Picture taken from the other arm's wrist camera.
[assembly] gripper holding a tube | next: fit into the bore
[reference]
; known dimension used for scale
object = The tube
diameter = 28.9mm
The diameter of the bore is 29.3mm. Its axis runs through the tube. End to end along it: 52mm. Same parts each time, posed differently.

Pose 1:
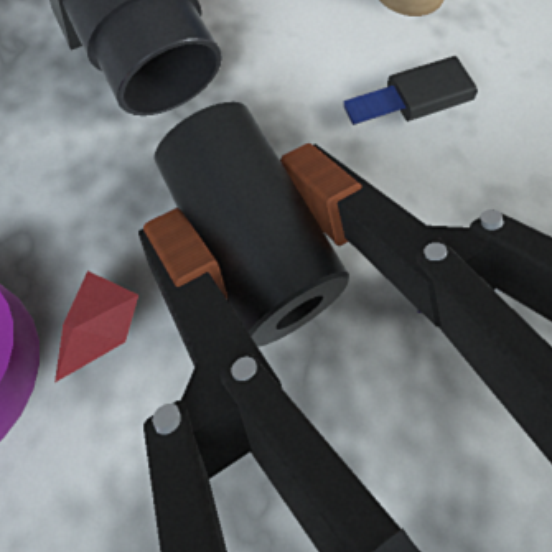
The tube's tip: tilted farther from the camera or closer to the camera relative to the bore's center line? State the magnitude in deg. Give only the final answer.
0.0°
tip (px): (203, 136)
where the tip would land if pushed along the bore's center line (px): (171, 79)

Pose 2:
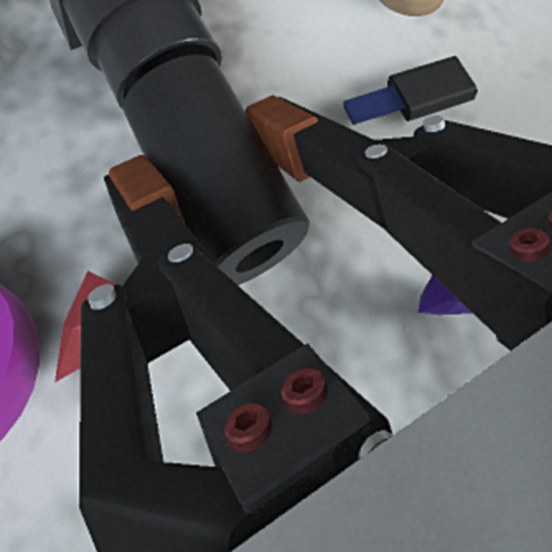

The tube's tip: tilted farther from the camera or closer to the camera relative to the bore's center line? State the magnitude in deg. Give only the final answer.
0.4° closer
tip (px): (172, 90)
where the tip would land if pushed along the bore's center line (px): (163, 72)

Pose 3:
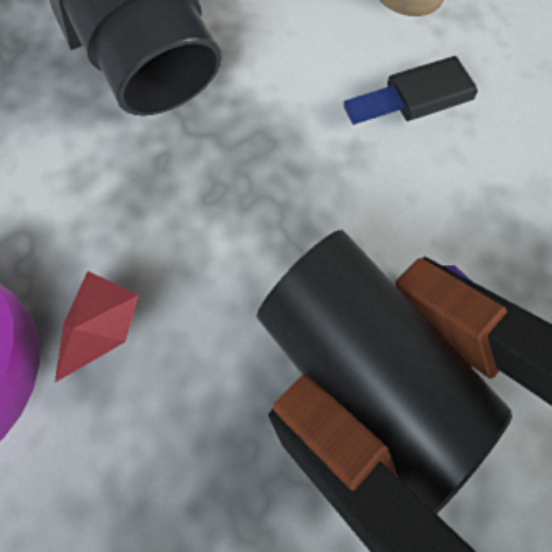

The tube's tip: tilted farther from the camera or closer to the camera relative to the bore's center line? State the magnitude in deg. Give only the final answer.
3.4° closer
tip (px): (301, 274)
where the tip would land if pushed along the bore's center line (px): (187, 72)

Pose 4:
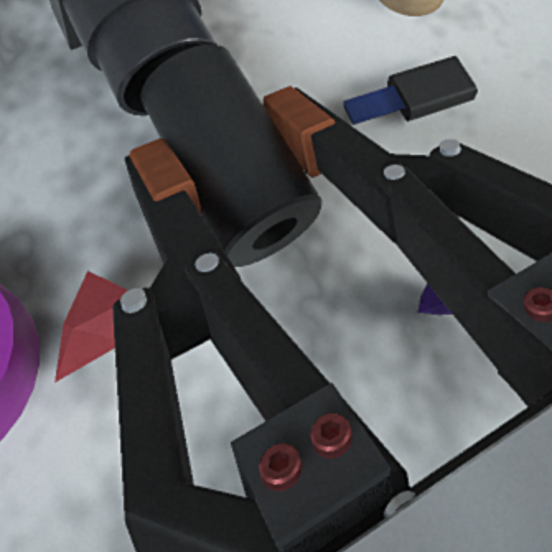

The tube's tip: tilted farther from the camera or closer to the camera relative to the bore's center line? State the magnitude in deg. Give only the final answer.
0.0°
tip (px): (187, 79)
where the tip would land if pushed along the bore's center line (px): (184, 73)

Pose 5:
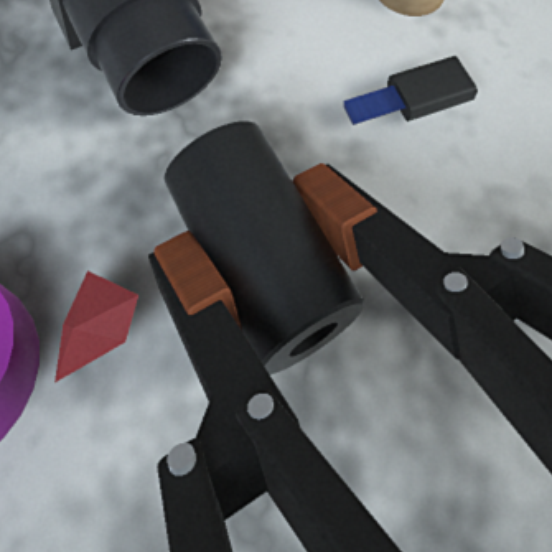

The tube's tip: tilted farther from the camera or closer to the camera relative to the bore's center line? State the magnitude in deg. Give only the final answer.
0.0°
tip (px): (214, 156)
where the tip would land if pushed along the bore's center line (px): (171, 79)
